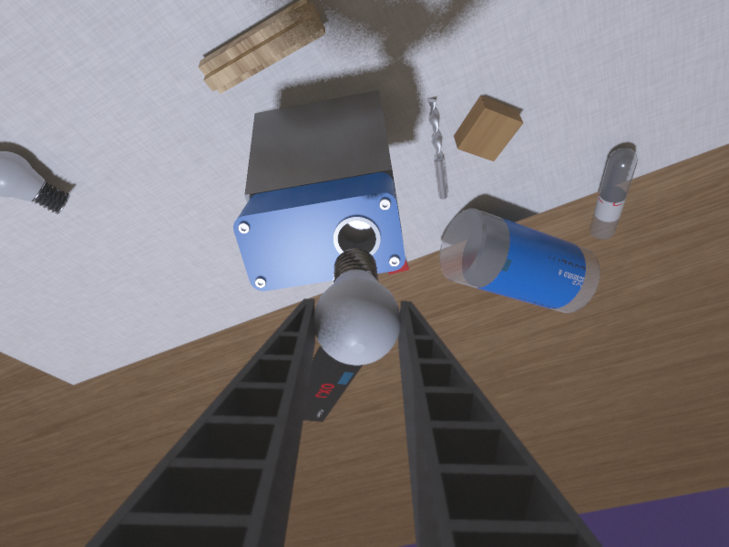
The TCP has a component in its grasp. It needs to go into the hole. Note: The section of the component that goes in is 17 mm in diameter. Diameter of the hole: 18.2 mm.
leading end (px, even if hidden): (355, 266)
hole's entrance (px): (356, 239)
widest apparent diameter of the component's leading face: 39 px
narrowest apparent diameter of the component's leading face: 34 px
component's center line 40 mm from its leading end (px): (357, 329)
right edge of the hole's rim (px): (376, 240)
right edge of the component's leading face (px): (374, 266)
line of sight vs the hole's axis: 22.7°
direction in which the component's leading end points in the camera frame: [-0.03, -0.52, 0.85]
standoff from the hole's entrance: 42.4 mm
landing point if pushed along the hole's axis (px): (357, 226)
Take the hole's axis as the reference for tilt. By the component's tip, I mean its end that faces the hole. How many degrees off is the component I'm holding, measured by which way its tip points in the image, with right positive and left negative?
-2.4°
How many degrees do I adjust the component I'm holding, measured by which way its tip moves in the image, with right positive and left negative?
2.4°
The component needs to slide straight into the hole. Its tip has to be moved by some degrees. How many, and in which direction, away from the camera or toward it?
4.6 degrees, away from the camera.
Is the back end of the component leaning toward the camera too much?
No
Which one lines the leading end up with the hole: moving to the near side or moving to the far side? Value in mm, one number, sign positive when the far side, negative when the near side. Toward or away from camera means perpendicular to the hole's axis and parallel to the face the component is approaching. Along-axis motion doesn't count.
6.3
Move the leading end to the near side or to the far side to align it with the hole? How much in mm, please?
far side, 6.3 mm
